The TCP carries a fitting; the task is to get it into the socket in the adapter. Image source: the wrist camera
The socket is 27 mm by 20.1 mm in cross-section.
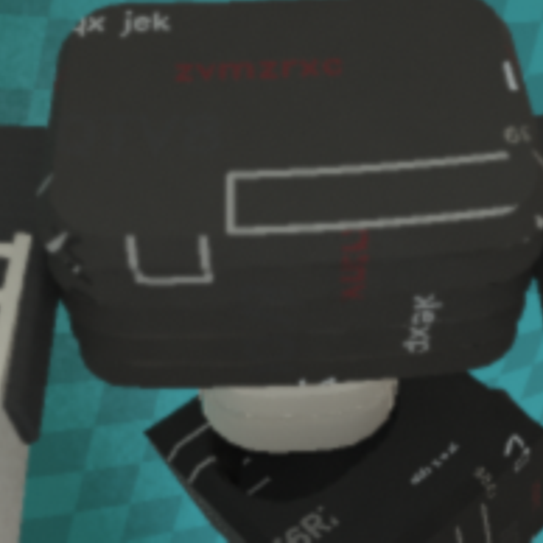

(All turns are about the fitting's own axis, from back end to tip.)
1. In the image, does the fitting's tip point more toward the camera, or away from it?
away
